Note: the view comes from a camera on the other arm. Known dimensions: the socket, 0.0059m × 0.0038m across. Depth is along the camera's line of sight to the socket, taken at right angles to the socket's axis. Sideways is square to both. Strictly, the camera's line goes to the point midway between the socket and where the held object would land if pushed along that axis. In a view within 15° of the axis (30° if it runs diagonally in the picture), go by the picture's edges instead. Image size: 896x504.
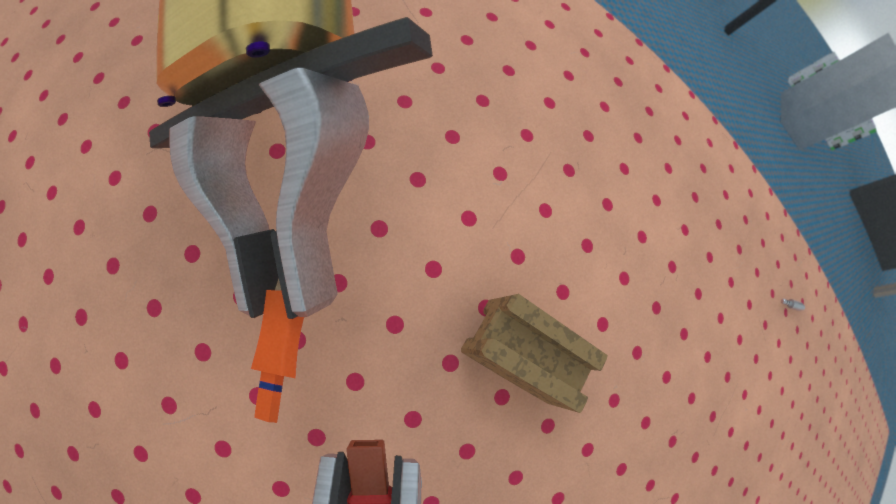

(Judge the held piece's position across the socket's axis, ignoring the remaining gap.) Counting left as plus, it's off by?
23.9 mm
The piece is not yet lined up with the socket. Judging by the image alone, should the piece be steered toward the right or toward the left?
Toward the right
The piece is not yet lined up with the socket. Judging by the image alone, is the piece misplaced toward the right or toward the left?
Toward the left
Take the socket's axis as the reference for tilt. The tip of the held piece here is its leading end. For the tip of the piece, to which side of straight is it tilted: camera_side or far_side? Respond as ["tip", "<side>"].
["tip", "camera_side"]
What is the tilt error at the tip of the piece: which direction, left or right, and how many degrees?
Left, 13.6°
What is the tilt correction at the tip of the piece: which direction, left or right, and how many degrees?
Right, 13.6°
